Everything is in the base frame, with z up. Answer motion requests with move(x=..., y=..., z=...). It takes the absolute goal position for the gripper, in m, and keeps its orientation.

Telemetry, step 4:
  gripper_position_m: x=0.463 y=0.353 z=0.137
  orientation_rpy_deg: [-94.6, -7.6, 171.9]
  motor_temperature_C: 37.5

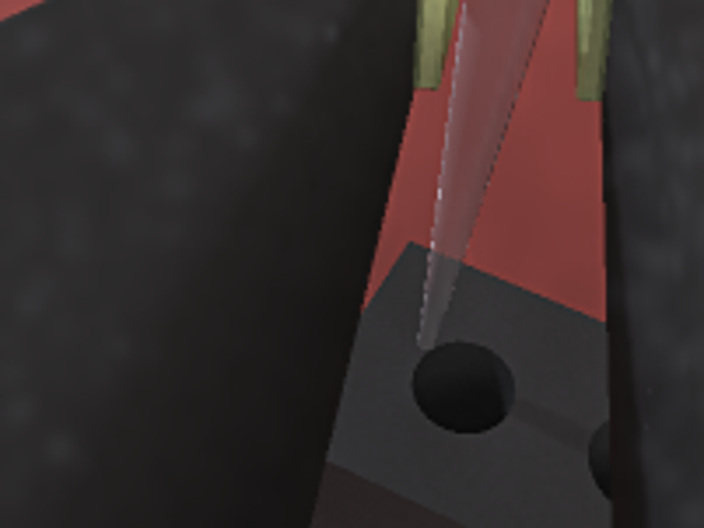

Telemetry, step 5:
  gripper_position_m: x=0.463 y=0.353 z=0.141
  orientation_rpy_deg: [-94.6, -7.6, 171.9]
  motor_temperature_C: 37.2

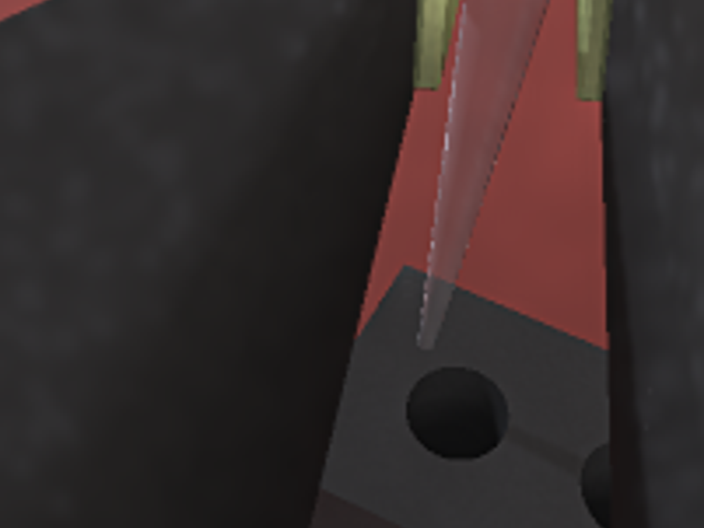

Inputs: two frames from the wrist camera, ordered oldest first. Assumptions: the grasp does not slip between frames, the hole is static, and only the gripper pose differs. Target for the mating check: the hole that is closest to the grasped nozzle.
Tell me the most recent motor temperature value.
37.2 C

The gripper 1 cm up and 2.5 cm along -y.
move(x=0.463, y=0.328, z=0.151)

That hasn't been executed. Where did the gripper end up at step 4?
x=0.463 y=0.353 z=0.137
